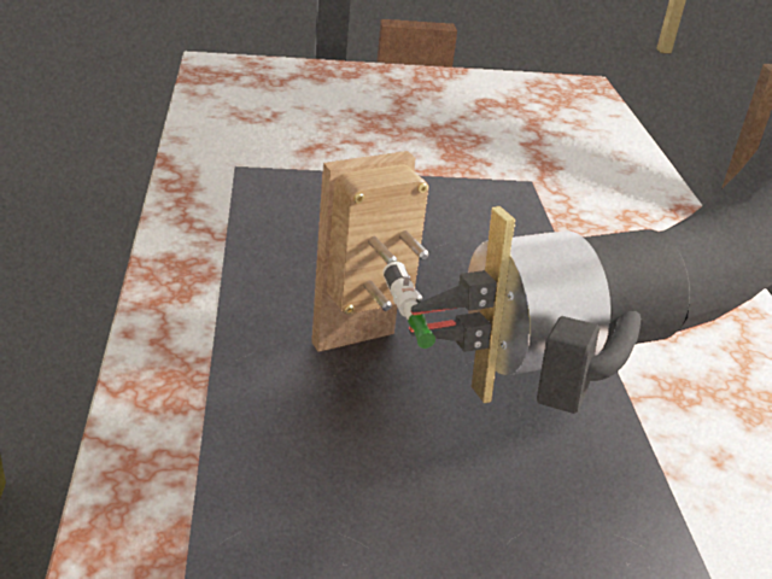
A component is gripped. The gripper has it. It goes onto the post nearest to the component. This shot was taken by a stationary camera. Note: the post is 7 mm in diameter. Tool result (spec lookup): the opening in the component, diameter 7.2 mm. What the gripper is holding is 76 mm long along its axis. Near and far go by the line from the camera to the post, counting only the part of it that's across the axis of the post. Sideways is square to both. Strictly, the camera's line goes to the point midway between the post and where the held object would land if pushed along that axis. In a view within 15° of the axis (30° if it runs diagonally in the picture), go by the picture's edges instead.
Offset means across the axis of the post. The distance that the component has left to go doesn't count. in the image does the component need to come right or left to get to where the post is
right
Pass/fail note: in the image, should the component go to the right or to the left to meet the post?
To the right
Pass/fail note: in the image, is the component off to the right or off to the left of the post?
Off to the left
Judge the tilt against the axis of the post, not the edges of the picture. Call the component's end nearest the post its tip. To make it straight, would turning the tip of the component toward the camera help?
Yes
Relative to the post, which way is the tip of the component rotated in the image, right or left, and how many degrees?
Right, 9.5 degrees
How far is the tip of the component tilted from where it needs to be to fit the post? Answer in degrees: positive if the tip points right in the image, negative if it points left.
+9.5°
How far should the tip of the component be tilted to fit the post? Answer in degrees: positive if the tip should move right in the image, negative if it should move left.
-9.5°
